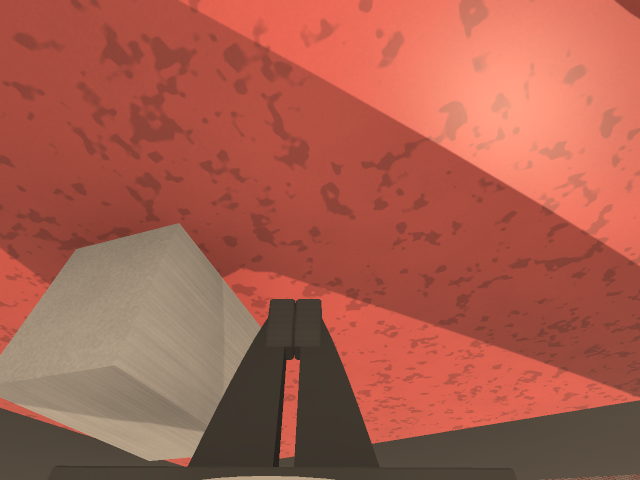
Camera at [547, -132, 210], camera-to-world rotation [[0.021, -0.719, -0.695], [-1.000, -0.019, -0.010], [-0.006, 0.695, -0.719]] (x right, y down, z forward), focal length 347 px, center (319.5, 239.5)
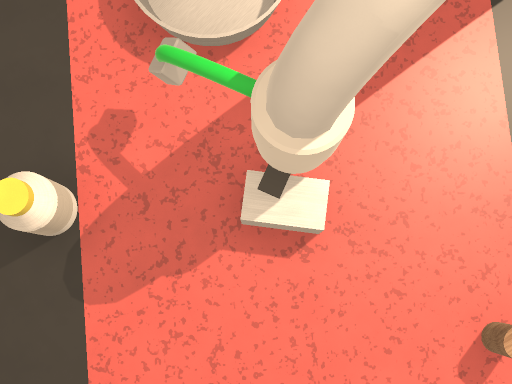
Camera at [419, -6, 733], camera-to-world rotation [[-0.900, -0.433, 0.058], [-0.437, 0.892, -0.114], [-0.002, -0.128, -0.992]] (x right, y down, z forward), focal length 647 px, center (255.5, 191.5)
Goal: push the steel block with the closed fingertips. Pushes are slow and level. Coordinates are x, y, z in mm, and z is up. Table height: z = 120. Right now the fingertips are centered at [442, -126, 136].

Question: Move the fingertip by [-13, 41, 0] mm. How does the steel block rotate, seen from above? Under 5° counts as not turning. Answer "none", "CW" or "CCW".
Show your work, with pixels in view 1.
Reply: The push goes from [296, 306] to [192, 324].
In view 1, it goes mostly left.
The center of mass is at [162, 351]. Projected to the push's height, it's at [171, 328].
The push's line passes through the center of mass.
Pushing left, through the center of mass, slides it with almost no turn.
Answer: none
